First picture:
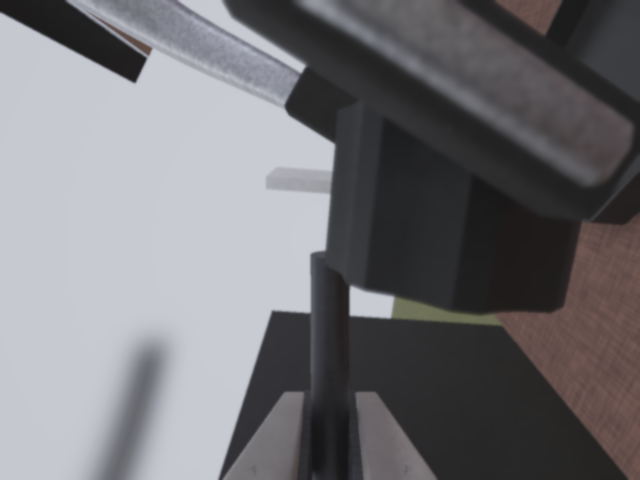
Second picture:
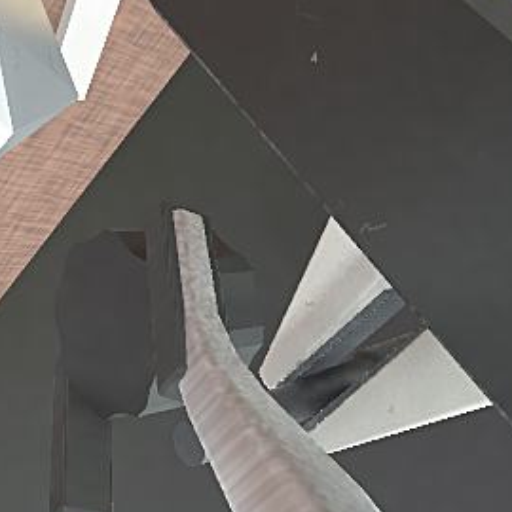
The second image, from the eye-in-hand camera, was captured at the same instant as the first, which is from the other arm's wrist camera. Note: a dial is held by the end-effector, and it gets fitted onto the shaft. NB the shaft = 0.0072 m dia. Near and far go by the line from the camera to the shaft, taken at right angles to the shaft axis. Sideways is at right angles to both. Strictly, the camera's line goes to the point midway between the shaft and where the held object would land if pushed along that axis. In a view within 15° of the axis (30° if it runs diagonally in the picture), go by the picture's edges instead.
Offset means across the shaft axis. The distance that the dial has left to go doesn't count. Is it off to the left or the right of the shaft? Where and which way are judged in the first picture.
right
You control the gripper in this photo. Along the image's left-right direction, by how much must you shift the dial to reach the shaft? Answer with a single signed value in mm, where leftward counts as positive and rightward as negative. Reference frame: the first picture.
+14.6 mm
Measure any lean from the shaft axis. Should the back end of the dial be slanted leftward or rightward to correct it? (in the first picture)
It should be slanted leftward.
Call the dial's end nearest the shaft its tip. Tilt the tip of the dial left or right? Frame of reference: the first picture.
Right
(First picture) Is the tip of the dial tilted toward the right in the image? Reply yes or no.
no
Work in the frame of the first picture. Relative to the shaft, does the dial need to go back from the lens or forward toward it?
Back from the lens, 17.3 mm.
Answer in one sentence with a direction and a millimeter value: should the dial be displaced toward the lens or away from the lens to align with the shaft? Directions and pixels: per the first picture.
It should be displaced 17.3 mm away from the lens.
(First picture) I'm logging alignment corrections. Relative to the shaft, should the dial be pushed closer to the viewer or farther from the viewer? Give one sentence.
It should be pushed farther from the viewer.
